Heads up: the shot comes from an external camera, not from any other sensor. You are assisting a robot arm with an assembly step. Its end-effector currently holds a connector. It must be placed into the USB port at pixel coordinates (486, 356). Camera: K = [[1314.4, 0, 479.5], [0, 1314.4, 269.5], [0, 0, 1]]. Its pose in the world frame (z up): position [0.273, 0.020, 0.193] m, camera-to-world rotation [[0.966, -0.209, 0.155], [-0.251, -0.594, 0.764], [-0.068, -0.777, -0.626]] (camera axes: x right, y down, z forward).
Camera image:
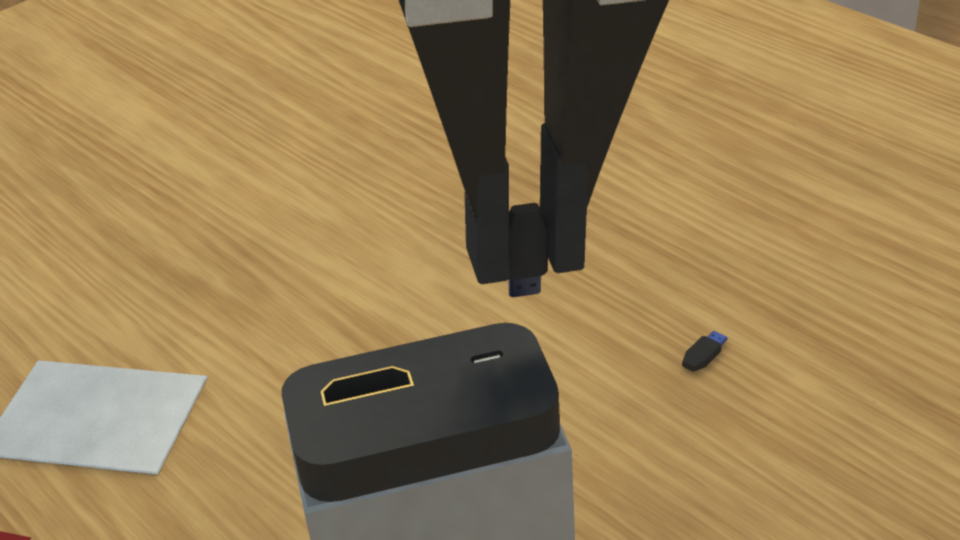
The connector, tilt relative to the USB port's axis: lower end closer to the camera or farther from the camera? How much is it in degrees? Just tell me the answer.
closer, 0.7°
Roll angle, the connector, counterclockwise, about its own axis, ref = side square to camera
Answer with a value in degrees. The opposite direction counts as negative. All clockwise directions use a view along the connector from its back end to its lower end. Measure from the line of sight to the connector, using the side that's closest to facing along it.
13.9
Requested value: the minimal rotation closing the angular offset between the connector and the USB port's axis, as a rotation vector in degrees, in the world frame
[0, -3, 0]
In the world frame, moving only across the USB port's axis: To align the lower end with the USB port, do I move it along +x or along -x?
-x
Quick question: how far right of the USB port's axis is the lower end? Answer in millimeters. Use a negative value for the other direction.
10.7
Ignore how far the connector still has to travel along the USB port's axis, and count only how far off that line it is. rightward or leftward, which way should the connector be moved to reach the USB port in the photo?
leftward
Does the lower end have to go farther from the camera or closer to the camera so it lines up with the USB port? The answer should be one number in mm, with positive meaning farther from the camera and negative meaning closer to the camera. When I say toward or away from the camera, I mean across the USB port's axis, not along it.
-6.6
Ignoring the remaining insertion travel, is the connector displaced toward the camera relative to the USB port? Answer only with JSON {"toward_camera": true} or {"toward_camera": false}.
{"toward_camera": false}
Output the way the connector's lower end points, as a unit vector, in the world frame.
[-0.05, 0.00, -1.00]
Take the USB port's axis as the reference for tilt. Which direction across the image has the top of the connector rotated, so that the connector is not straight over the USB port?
Right
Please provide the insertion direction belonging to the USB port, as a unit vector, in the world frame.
[0.00, 0.00, -1.00]
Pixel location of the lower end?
[524, 293]
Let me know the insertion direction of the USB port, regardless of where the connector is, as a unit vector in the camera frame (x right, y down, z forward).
[0.07, 0.78, 0.63]
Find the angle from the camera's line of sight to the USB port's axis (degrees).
47.5°
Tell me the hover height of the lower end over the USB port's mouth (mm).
14.4 mm
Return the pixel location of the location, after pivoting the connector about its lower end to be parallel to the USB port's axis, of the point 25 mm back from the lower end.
[519, 213]
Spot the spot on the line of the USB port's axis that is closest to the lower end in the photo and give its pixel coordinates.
[483, 313]
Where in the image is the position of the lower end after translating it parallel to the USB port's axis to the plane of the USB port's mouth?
[527, 336]
